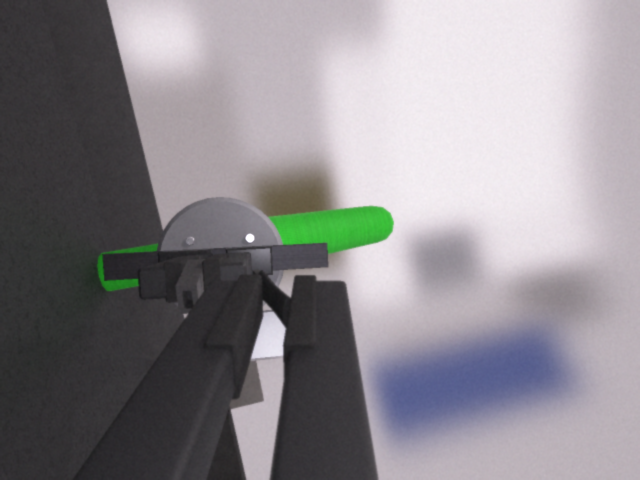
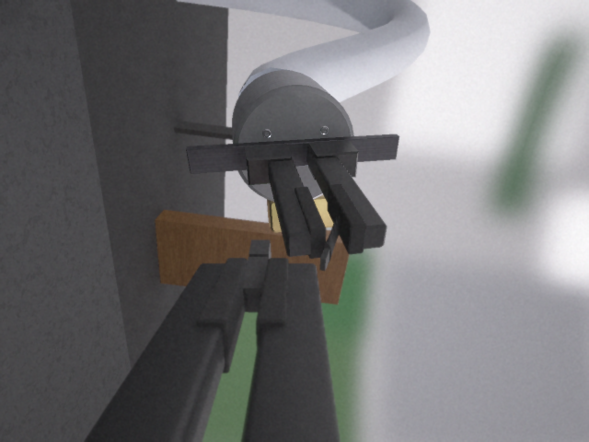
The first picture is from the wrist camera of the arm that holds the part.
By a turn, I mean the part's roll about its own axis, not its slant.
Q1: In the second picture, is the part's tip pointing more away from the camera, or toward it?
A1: Toward

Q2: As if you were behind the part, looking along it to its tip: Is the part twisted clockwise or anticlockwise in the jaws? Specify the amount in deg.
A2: 0 degrees
